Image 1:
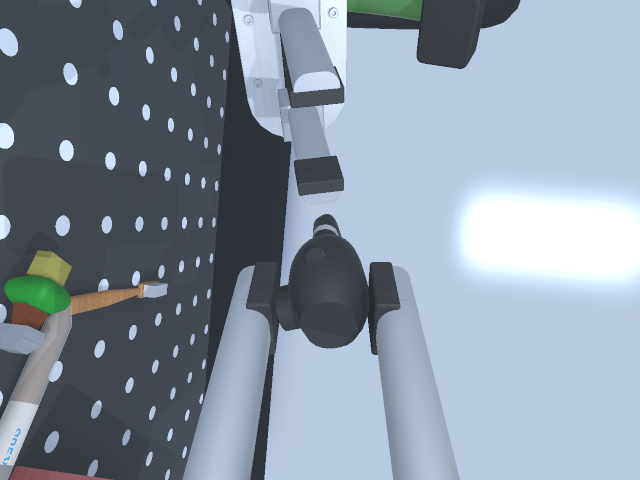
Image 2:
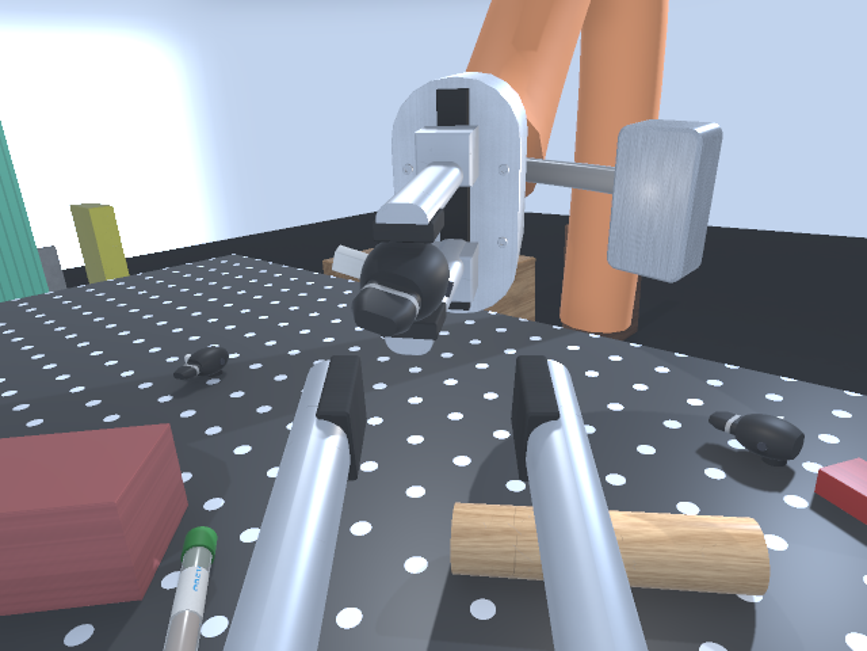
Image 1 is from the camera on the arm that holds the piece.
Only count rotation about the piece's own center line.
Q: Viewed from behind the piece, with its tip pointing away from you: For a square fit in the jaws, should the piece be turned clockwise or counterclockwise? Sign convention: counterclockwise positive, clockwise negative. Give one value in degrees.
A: -16

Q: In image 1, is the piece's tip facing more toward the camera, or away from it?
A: Away

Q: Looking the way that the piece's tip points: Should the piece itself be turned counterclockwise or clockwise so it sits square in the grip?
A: Clockwise

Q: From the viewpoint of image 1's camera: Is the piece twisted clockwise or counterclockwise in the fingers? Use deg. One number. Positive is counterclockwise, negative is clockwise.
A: 16

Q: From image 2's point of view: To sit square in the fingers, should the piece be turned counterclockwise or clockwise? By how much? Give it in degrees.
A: Counterclockwise, 16°
